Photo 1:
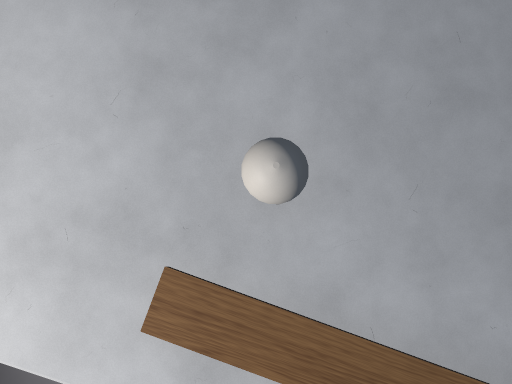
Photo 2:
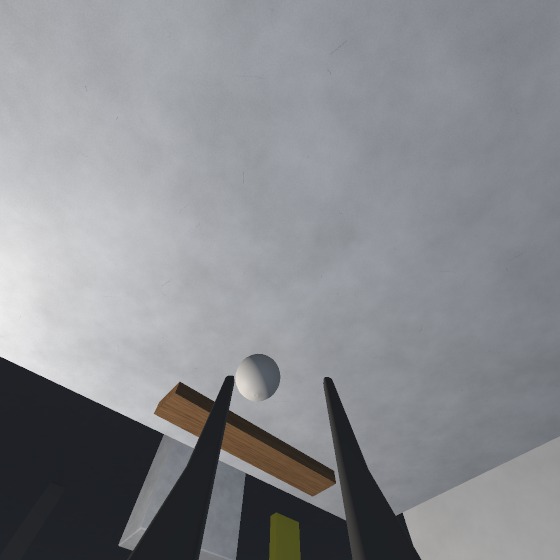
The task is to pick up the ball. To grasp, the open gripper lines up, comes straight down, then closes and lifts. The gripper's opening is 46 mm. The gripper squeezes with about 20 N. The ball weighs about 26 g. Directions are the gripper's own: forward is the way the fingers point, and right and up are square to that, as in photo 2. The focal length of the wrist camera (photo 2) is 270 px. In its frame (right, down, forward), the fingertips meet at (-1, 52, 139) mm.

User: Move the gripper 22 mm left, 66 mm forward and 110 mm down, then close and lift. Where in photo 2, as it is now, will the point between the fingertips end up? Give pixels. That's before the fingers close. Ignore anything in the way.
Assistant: (254, 412)

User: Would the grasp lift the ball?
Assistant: No.

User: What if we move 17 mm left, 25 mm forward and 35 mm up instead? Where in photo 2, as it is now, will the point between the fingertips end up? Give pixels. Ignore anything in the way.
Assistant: (249, 296)

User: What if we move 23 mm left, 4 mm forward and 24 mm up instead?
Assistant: (232, 336)
